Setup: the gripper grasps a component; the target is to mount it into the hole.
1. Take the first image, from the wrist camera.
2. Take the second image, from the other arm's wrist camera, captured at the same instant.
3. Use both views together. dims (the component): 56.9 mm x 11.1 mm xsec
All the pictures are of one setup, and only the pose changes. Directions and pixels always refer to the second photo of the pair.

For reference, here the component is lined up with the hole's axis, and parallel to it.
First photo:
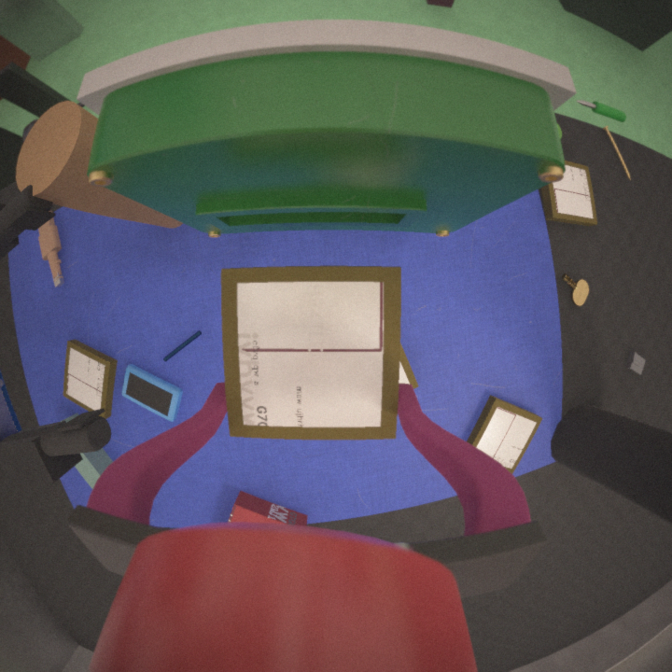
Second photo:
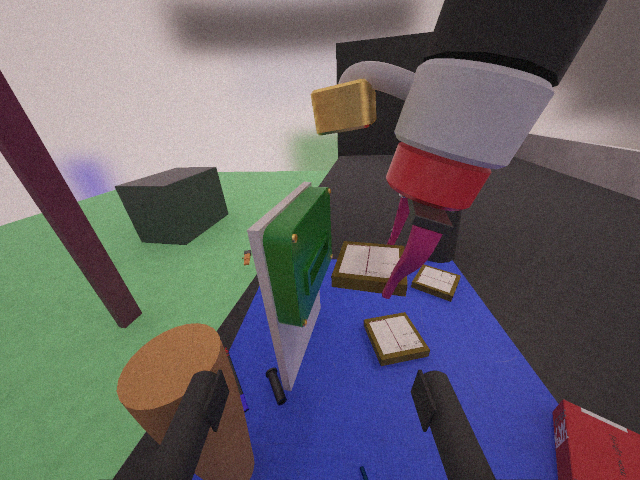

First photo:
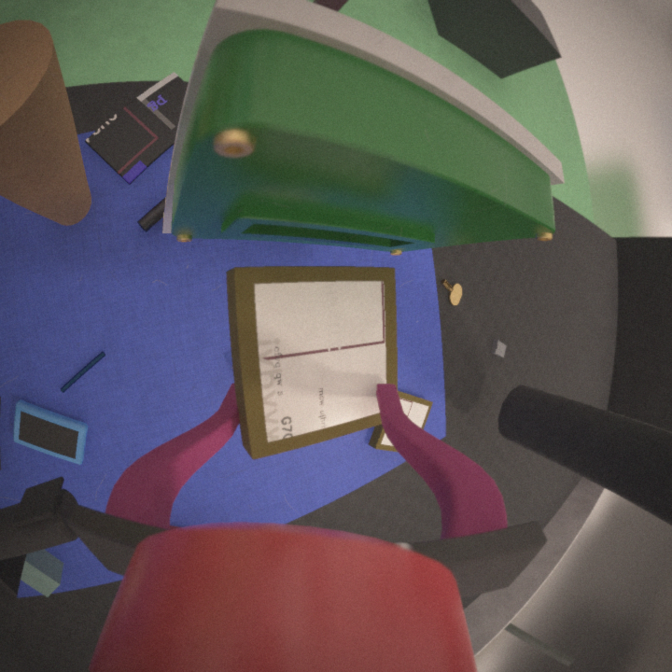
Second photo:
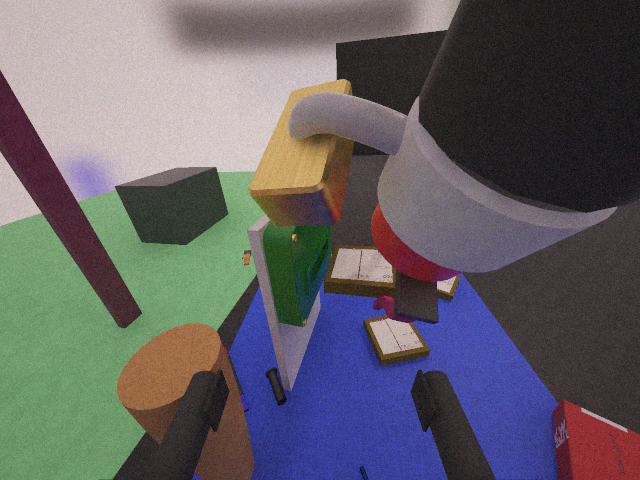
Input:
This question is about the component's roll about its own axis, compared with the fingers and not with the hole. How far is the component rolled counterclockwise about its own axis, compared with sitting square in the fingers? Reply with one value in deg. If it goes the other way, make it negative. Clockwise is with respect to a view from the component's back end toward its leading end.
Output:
-31
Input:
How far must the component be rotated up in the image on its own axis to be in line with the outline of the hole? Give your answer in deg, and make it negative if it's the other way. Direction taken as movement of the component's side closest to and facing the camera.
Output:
0

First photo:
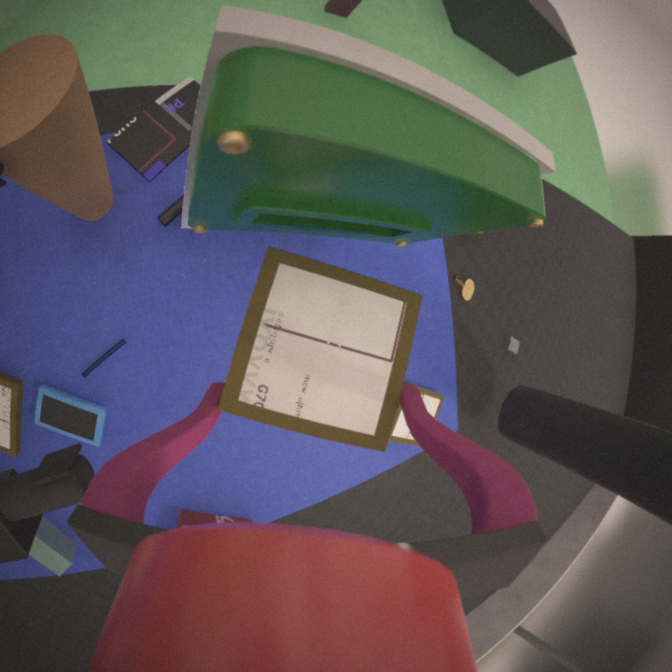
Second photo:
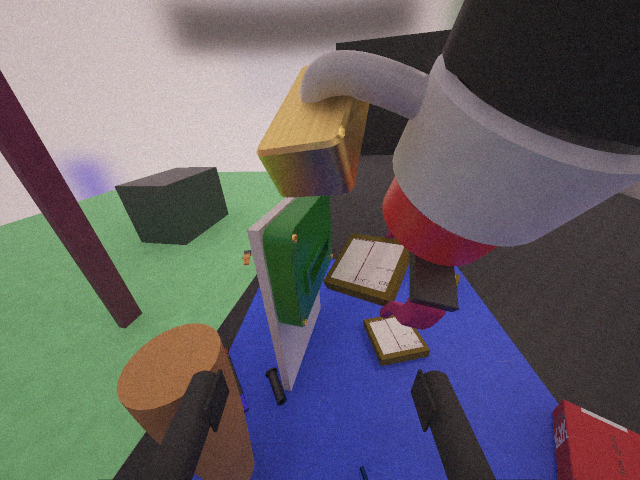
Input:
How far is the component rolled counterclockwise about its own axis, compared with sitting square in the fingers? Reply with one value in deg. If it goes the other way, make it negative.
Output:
-10
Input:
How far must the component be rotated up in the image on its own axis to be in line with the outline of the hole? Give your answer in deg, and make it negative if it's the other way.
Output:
20

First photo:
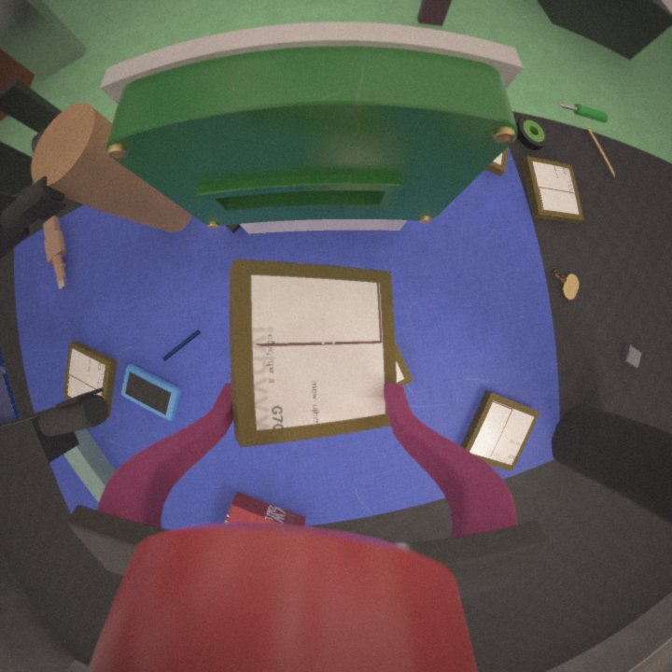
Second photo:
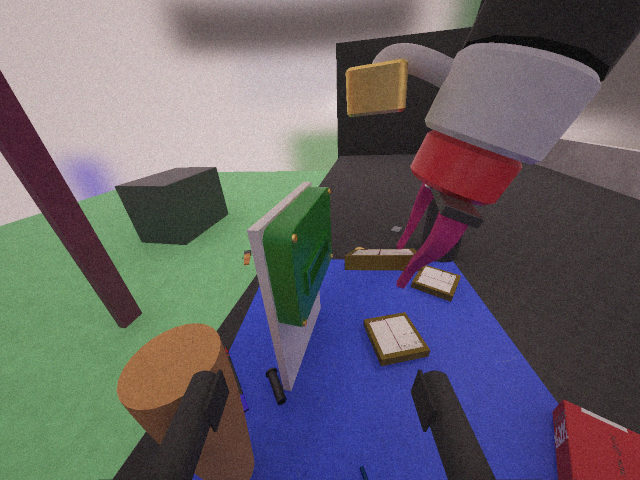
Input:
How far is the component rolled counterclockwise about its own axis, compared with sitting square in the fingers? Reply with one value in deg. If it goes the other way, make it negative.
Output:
-25
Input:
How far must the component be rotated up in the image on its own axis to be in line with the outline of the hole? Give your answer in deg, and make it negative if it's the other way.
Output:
-26
